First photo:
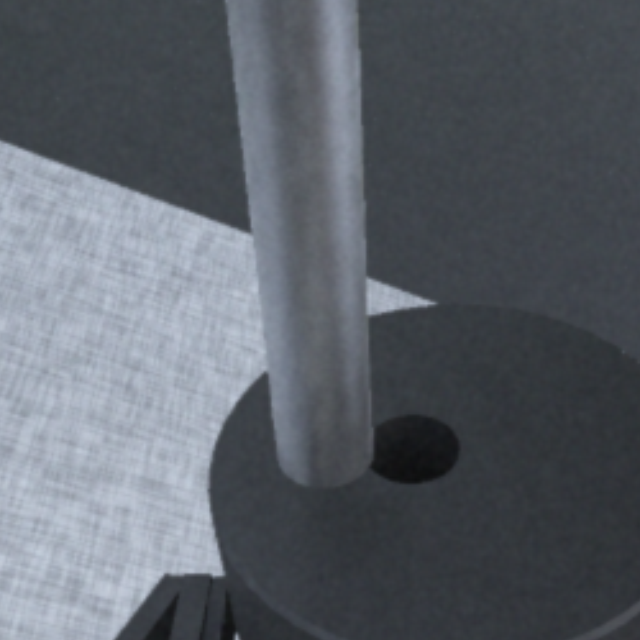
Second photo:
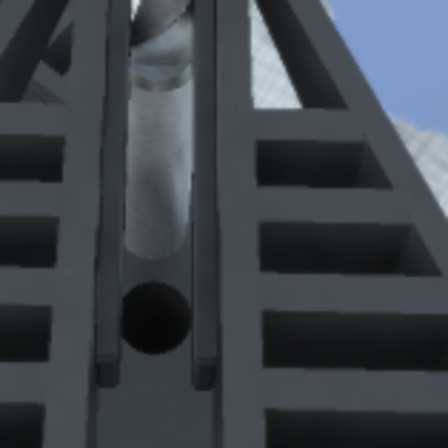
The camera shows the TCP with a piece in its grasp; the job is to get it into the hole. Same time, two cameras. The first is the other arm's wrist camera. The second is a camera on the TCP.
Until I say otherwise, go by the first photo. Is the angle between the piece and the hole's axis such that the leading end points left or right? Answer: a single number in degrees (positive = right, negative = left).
-1
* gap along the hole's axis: 4 mm
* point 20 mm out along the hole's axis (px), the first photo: (404, 224)
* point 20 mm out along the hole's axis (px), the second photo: (155, 234)
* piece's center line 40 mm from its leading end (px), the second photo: (159, 27)
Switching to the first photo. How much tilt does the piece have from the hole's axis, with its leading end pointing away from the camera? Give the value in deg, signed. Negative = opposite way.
-1
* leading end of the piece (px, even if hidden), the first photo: (325, 461)
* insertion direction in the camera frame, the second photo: [0.00, 0.57, 0.82]
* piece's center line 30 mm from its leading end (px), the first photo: (295, 51)
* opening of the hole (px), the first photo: (411, 448)
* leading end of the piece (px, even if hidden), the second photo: (152, 229)
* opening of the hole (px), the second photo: (154, 317)
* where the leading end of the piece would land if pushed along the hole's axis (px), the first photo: (329, 495)
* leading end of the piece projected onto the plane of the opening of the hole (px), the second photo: (152, 243)
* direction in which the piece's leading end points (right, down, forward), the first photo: [-0.01, 0.64, 0.77]
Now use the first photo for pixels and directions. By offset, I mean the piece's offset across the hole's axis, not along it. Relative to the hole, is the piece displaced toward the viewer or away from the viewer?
Toward the viewer
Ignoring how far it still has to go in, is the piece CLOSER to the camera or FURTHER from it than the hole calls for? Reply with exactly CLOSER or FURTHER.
CLOSER
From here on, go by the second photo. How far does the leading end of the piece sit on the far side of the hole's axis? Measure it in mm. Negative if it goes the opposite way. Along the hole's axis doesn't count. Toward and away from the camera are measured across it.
8
